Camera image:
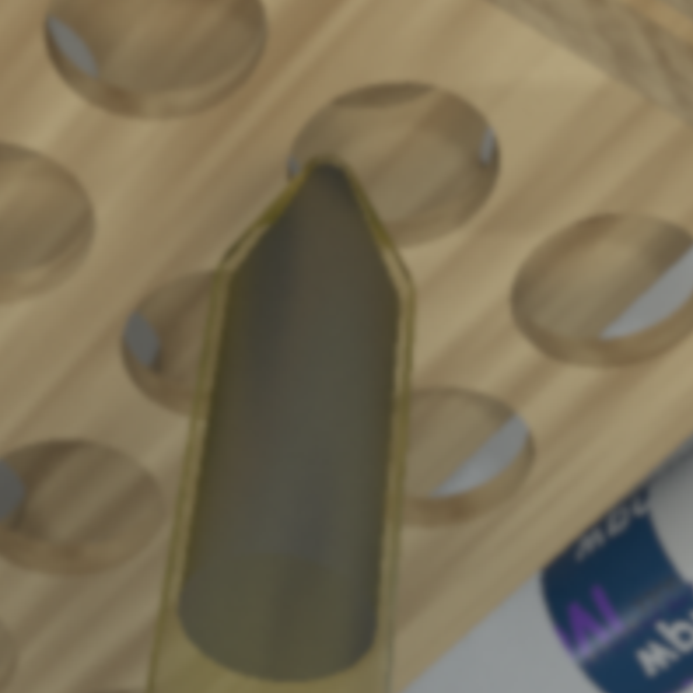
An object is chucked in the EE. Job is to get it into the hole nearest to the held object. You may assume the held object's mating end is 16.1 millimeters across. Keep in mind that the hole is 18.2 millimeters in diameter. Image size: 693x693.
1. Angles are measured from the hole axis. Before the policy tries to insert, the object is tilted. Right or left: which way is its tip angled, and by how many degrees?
Right, 9 degrees
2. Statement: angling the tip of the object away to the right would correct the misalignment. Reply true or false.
false
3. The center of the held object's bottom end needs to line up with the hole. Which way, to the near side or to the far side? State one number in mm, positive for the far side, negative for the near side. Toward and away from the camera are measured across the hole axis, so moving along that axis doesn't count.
1.8
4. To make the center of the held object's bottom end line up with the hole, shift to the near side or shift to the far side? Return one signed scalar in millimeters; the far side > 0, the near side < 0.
1.8
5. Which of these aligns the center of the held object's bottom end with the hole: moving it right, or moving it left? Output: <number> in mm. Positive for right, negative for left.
5.5
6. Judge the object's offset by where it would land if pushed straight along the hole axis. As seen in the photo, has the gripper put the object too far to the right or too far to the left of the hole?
It has put it too far to the left.
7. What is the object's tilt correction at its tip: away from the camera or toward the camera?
The tip needs 2° away from the camera.
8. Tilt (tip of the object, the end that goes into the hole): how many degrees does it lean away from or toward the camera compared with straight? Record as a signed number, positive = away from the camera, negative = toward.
-2°
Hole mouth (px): [393, 167]
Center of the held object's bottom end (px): [328, 172]
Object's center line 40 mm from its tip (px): [284, 553]
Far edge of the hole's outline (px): [403, 248]
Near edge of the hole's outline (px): [383, 82]
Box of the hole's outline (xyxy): [286, 81, 500, 249]
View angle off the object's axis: 42°
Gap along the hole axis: 1.7 mm
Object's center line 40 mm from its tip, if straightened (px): [370, 535]
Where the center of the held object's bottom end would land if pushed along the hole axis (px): [327, 159]
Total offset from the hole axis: 5.8 mm
